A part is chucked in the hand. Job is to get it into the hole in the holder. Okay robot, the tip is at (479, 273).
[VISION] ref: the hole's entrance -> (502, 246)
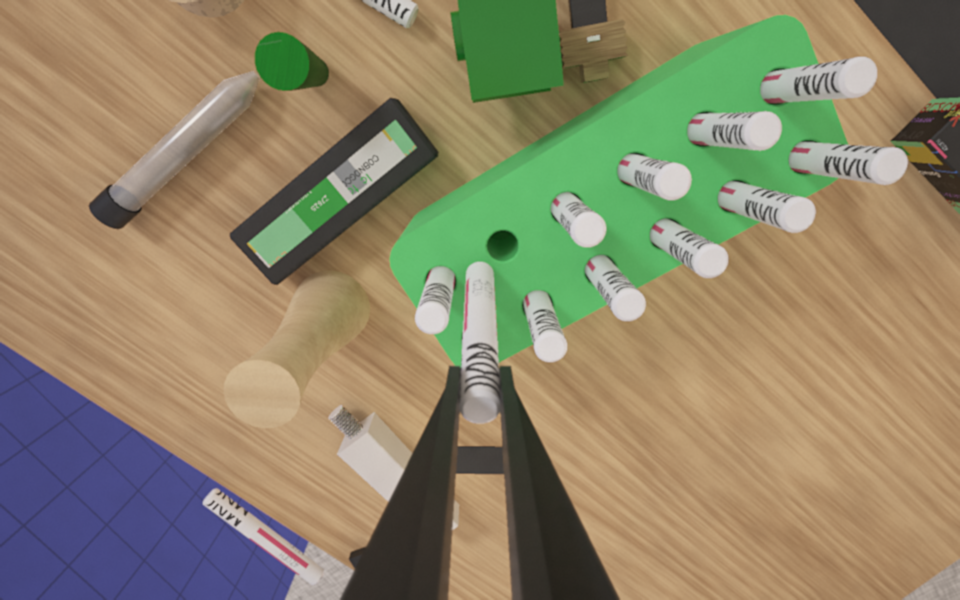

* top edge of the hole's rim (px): (502, 230)
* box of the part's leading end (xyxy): [469, 263, 490, 283]
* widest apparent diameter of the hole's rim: 32 px
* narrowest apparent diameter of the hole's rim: 31 px
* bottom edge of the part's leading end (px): (479, 283)
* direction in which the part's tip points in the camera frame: [0.00, -0.45, 0.89]
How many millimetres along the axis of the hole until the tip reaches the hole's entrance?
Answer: Can't tell exactly from nearly end-on: probably 0 to 17 mm. A look from the side would help.
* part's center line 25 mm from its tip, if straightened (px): (479, 293)
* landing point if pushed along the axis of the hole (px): (479, 272)
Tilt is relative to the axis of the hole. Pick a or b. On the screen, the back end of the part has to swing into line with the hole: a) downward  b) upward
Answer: b
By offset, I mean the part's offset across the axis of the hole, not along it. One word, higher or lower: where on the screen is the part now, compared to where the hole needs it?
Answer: lower
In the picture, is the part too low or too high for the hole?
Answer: It's too low in the picture.
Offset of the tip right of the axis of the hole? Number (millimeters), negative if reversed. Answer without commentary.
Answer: -8.4
